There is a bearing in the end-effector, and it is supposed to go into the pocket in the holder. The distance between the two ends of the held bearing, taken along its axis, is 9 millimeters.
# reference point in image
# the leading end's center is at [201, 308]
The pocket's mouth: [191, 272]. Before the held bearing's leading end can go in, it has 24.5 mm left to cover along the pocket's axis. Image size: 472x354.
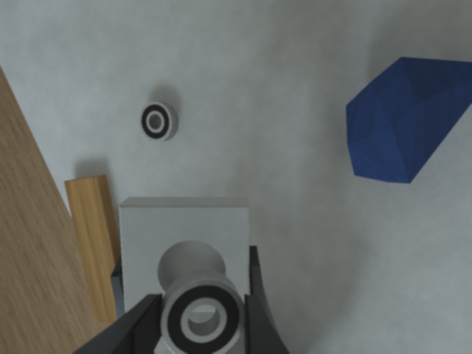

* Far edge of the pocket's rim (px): [186, 303]
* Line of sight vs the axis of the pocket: 27 deg
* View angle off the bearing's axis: 27 deg
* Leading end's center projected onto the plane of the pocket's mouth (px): [205, 277]
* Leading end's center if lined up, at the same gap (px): [185, 303]
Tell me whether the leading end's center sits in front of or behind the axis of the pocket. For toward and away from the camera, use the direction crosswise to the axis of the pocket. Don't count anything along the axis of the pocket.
Behind
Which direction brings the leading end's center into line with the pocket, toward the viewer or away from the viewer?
Toward
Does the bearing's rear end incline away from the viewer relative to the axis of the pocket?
No
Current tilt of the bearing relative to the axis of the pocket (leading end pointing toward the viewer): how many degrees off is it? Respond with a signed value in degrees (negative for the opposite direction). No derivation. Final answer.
-8
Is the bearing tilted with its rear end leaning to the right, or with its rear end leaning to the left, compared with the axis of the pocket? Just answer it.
Right
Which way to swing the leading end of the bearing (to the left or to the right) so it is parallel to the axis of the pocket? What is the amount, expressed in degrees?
10 deg right
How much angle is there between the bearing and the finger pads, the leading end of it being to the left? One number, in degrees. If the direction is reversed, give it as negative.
14
